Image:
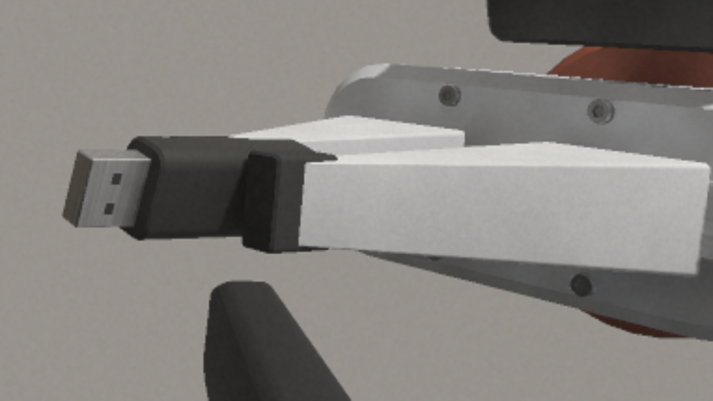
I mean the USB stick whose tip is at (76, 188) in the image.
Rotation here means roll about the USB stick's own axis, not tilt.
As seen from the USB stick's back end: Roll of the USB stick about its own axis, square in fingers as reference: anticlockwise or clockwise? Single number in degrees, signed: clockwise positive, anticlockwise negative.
-14
